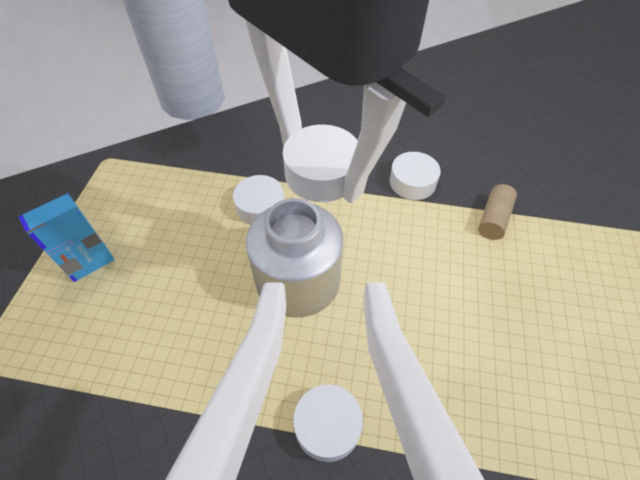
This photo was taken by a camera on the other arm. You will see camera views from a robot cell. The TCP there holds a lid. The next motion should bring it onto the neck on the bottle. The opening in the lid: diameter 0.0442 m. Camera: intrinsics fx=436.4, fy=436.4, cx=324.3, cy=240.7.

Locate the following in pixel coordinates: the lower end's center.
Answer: (322, 174)

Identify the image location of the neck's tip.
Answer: (293, 219)

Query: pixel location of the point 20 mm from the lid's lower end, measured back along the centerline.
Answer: (322, 151)

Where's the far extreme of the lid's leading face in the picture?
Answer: (320, 148)

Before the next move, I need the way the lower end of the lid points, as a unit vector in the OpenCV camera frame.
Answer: [-0.01, 0.56, 0.83]

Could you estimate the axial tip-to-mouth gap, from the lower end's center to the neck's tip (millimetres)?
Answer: 43.9 mm

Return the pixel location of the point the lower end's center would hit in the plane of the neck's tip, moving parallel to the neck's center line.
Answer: (321, 215)

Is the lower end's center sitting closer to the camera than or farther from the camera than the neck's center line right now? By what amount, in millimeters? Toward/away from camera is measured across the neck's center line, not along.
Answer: farther, 2.8 mm

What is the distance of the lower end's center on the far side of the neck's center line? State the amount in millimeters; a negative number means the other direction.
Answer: +2.8

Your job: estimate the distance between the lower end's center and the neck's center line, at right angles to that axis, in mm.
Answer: 21.5 mm
